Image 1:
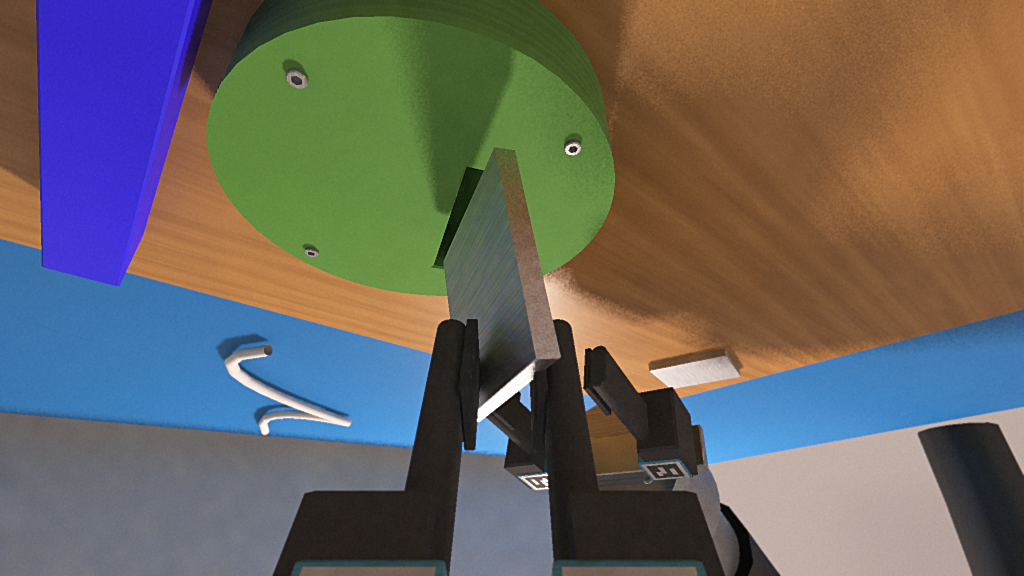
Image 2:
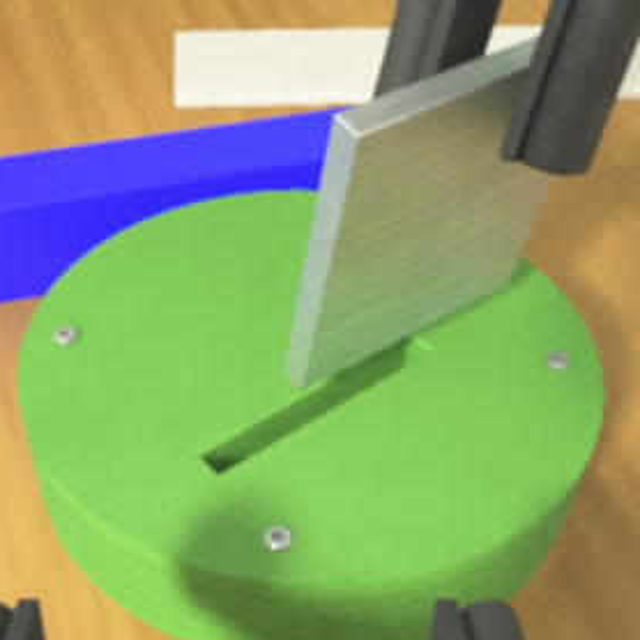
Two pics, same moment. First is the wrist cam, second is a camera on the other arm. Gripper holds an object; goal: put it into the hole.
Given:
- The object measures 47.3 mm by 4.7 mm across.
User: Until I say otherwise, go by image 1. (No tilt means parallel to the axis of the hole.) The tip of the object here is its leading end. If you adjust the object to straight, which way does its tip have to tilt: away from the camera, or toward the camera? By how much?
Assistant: Away from the camera, 2.4 degrees
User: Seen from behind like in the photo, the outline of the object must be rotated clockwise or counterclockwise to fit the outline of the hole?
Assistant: counterclockwise
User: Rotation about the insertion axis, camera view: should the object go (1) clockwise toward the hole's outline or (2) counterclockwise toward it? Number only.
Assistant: 2
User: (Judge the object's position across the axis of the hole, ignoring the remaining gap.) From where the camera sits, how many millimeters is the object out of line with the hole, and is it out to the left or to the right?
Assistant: 4.4 mm, to the right
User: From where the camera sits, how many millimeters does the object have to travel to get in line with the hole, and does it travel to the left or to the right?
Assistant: 4.4 mm, to the left
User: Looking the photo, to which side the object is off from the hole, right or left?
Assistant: Right
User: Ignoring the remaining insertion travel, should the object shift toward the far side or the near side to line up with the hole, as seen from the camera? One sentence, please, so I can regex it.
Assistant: It should shift toward the far side.
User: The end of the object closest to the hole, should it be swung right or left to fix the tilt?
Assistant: It should be swung right.
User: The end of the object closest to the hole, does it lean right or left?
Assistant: It leans left.
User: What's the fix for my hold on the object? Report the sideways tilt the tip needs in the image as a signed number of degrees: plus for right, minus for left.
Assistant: 9.2°
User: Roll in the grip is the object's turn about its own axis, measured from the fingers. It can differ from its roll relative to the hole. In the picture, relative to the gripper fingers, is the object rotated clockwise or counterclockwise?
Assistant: It's rotated clockwise.
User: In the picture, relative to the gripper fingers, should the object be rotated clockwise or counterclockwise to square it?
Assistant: It should be rotated counterclockwise.
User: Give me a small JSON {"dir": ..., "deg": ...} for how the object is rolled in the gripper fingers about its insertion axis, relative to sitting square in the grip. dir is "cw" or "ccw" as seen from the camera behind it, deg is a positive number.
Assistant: {"dir": "cw", "deg": 20.7}
